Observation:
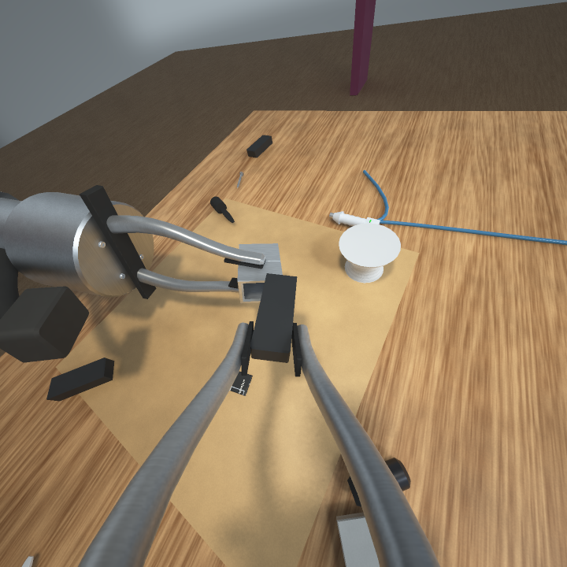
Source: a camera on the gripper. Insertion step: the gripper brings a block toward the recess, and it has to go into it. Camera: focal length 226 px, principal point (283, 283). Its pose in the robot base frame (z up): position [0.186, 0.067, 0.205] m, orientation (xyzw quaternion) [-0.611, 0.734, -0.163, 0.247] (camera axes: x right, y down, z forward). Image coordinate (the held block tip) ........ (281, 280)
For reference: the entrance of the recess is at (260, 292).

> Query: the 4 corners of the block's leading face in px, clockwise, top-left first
(268, 273), (295, 276), (294, 287), (268, 284)

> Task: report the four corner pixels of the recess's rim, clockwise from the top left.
(242, 284), (278, 283), (277, 299), (244, 300)

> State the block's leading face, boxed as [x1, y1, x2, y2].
[268, 273, 295, 287]

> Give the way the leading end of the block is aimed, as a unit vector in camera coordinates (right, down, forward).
[0.10, -0.71, 0.69]

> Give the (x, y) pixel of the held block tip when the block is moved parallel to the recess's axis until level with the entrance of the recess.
(280, 271)

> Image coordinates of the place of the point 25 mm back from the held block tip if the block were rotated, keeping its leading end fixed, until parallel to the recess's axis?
(285, 310)

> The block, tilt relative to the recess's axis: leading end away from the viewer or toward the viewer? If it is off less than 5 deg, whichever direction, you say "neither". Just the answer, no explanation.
neither

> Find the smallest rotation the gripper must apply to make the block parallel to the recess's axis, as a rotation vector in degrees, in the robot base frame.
[2, -3, 12]

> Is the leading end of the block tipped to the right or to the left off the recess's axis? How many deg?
12 deg right

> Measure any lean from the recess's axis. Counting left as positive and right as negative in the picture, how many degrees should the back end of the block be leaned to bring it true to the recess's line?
-12°

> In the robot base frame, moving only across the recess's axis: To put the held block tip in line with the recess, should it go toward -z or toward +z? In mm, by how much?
17 mm -z

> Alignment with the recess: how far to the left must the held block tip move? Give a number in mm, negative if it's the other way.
15

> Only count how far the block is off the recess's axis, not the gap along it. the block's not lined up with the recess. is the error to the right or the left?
to the right

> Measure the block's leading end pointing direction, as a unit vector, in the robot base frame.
[0.96, -0.20, -0.20]

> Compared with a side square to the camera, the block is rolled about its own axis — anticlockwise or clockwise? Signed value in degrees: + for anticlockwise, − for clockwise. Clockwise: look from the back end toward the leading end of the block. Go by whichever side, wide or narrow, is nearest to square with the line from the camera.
3

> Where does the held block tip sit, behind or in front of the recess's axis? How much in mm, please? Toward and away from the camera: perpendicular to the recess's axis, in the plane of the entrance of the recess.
20 mm in front
